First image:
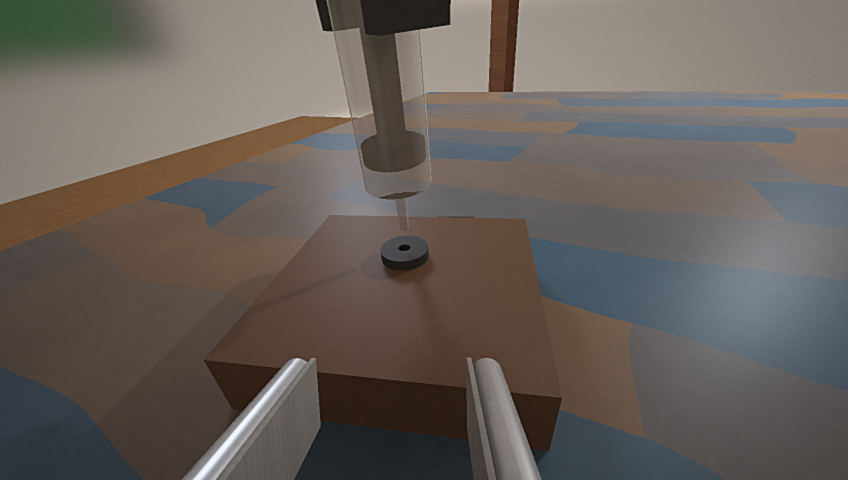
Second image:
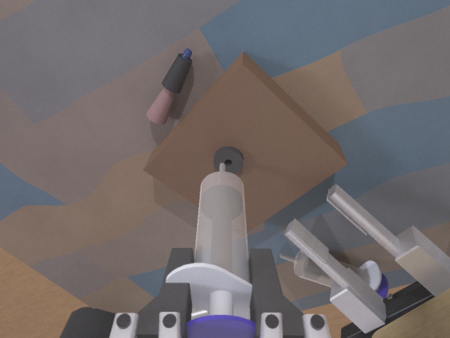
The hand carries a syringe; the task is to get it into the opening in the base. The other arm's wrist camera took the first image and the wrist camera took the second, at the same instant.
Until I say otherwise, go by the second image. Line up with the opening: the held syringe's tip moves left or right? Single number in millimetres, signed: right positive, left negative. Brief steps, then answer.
Tip at (222, 165), opening at (228, 162)
Gap along the axis ≈ 6.4 mm
Pushed straight in, it lands at (223, 158)
Its miss has a component of 5.5 px left
Scale that way ≈ 1.62 px/mm
Offset = 5.5 / 1.62 = 3.4 mm
Final answer: 3.4
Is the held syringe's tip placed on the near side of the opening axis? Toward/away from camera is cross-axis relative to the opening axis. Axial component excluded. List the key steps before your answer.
The second image: tip at (222, 165), opening at (228, 162)
The first image: tip at (404, 228), opening at (404, 247)
Let g be the gap along the axis, d the offset away from the second image's camera, and s the offset to the right in the second image
s ≈ -3.4 mm
In the second image it looks 1.7 mm out along the axis: 0.58 g + 0.82 d + 0.01 s = 1.7
In the first image it looks 7.5 mm out along the axis: 0.85 g - 0.19 d - 0.49 s = 7.5
Solving: g = 6.3 mm, d = -2.4 mm
Final answer: yes
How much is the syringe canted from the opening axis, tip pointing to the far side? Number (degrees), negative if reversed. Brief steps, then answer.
Tip at (222, 165)
50 mm back along its center line: (221, 232)
If it were straight, that would be at (214, 227)
The difference has a component of 4.5 px to the far side
At about 1.46 px/mm, that's 4.5 / 1.46 = 3.1 mm
Its back end leans asin(3.1 / 50) = 4° that way, so its tip points to the near side
Final answer: -4
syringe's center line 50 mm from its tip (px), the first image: (385, 91)
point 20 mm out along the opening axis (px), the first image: (399, 200)
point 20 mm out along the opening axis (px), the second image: (226, 183)
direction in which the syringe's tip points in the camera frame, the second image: [0.00, -0.64, 0.76]
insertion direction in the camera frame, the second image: [0.07, -0.59, 0.81]
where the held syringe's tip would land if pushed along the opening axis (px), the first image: (406, 242)
